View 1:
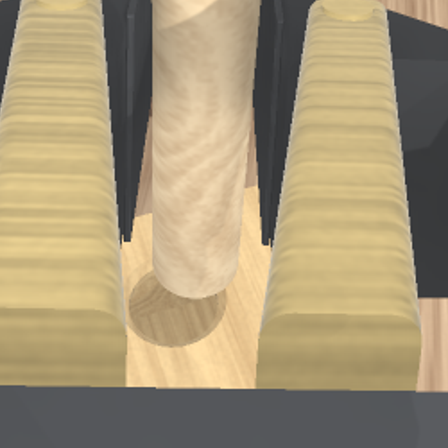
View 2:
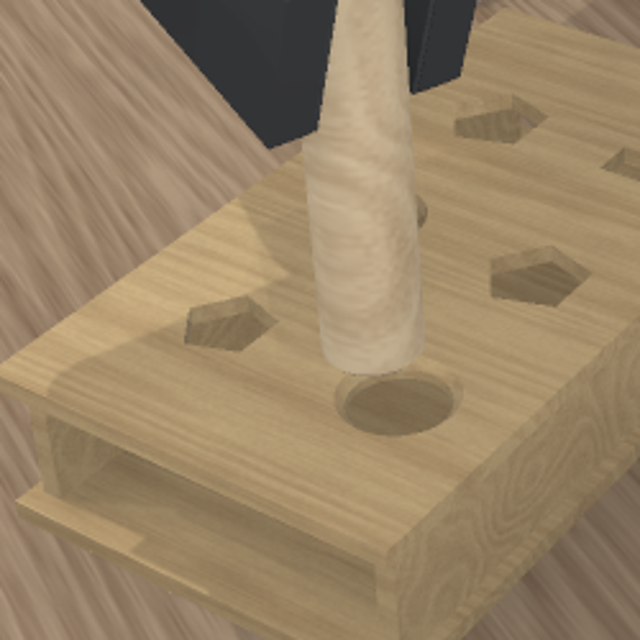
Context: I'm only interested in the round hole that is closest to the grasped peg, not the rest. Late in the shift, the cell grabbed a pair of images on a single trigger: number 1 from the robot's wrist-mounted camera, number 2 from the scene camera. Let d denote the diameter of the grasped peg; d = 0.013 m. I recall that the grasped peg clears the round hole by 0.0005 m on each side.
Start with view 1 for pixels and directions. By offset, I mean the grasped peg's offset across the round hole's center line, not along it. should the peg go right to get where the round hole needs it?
no
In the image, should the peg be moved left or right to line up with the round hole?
Left
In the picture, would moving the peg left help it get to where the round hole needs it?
Yes
